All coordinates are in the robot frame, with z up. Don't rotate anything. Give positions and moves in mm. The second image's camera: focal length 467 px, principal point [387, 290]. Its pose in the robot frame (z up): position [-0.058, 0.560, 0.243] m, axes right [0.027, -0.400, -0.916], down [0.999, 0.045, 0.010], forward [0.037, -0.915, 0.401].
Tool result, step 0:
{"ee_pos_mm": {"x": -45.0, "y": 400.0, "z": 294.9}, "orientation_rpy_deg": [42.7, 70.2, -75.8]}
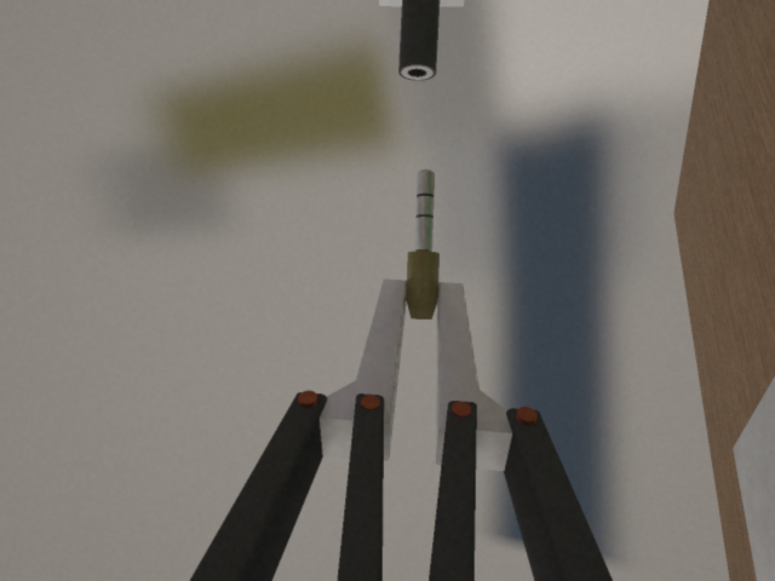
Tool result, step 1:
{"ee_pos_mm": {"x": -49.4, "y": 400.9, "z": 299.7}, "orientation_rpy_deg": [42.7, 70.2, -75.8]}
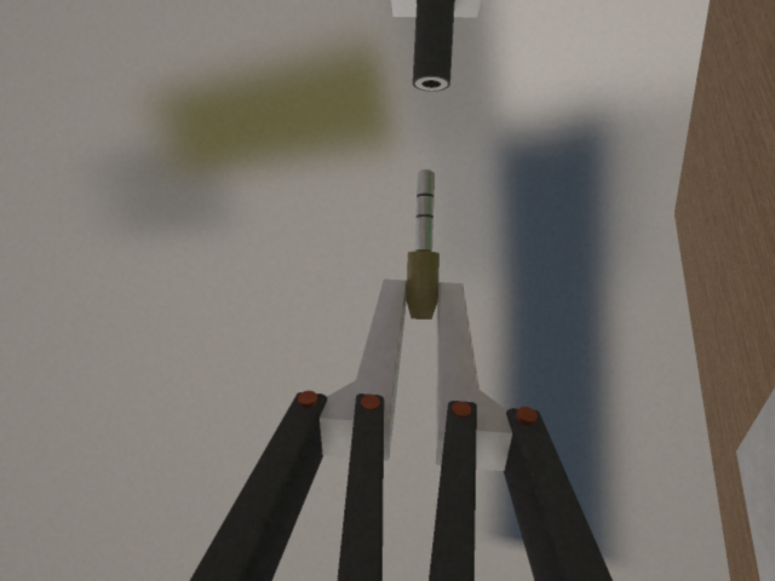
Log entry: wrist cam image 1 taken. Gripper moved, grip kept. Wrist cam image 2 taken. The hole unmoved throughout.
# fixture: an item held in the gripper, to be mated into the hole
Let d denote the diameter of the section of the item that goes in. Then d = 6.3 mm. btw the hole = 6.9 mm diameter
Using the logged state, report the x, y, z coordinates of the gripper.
{"x": -49.4, "y": 400.9, "z": 299.7}
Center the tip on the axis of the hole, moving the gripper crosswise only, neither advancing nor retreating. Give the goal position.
{"x": -49.4, "y": 406.0, "z": 297.7}
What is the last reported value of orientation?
[42.7, 70.2, -75.8]
